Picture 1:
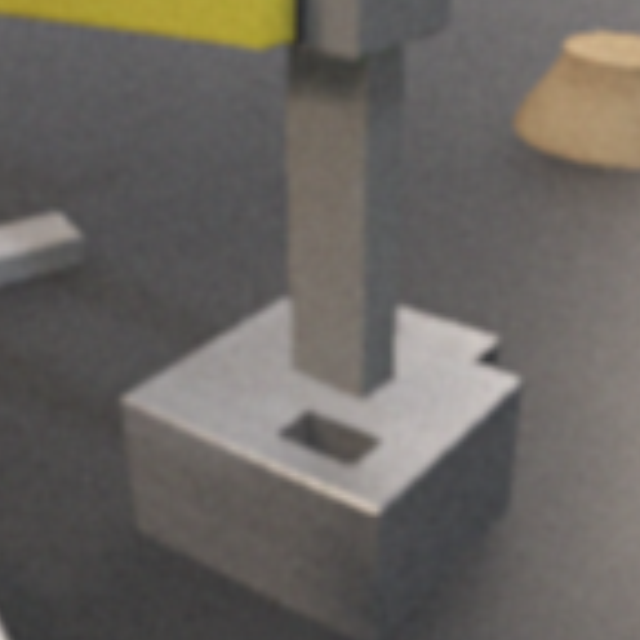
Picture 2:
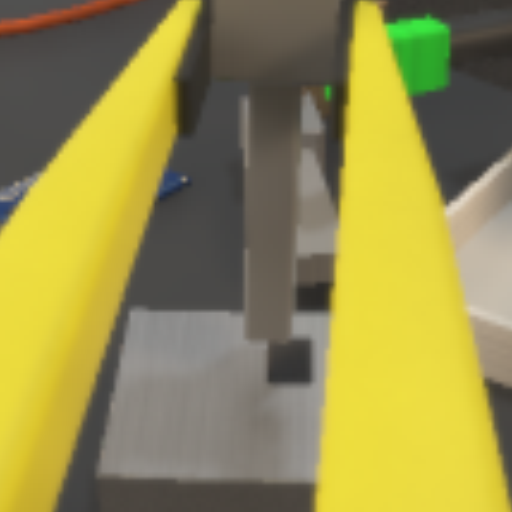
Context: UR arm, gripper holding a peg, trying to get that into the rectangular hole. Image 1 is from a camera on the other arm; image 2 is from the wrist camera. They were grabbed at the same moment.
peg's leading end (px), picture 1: (343, 373)
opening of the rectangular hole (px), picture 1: (329, 437)
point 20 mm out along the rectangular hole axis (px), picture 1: (329, 309)
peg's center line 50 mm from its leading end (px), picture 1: (345, 9)
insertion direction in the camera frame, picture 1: [-0.03, 0.90, 0.44]
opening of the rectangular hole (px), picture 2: (290, 360)
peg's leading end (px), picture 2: (269, 320)
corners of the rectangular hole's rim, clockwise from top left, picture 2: (267, 337), (313, 338), (314, 384), (265, 384)
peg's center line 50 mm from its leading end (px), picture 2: (278, 43)
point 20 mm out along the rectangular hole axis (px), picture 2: (291, 263)
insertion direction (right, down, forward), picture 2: [-0.01, 0.94, 0.33]
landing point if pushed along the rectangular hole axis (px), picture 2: (269, 360)
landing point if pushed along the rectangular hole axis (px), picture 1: (343, 425)

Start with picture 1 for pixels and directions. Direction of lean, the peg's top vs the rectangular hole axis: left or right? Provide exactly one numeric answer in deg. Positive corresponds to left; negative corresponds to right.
0

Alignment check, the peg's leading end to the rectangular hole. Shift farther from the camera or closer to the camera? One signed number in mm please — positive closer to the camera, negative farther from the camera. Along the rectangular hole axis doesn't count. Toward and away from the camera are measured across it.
+2.9
